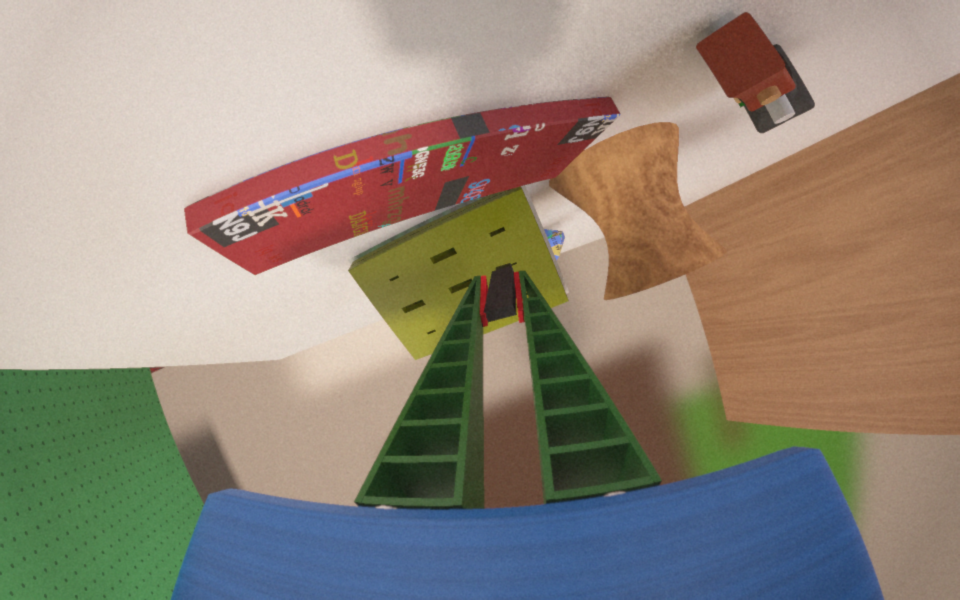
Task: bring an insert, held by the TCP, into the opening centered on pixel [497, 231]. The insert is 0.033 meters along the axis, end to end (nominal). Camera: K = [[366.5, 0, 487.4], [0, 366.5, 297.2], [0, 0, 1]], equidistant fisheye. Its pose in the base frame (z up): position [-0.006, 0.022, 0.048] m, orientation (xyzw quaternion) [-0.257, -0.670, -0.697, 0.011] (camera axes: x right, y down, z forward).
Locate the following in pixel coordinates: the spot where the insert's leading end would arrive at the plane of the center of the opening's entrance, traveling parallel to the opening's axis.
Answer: [500, 246]

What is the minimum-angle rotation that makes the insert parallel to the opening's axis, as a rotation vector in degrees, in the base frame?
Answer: [-3, -3, -5]

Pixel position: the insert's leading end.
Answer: [503, 266]

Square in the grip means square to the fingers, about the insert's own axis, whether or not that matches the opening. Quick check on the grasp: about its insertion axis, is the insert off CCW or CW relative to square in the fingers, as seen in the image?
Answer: CCW

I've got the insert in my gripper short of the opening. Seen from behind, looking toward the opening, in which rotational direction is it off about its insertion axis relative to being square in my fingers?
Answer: Counter-clockwise

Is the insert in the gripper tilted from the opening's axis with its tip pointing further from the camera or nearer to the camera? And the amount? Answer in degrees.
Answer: 1 deg further

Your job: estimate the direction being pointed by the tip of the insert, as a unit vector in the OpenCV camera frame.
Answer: [0.07, -0.55, 0.83]

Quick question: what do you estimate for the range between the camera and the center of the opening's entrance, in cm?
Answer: 16.1 cm

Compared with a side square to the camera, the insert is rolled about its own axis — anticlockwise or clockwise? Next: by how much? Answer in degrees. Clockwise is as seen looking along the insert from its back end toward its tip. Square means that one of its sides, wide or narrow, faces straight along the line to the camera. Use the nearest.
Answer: 23 deg anticlockwise

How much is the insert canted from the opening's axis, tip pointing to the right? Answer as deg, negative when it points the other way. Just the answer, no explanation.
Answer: 7

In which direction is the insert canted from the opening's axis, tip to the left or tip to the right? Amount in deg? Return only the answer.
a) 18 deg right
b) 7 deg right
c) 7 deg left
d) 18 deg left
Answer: b

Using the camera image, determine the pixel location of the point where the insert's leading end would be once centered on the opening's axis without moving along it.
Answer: [500, 250]

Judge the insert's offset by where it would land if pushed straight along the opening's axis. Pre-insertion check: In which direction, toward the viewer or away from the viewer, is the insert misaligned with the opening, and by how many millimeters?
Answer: Away from the viewer, 7.1 mm

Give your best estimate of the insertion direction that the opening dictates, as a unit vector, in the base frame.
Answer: [0.13, 0.82, -0.55]

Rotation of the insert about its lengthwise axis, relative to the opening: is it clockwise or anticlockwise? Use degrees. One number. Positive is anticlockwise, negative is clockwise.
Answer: -4

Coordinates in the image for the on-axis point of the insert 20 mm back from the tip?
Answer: [501, 292]

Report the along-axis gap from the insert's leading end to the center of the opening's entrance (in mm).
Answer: 18.5
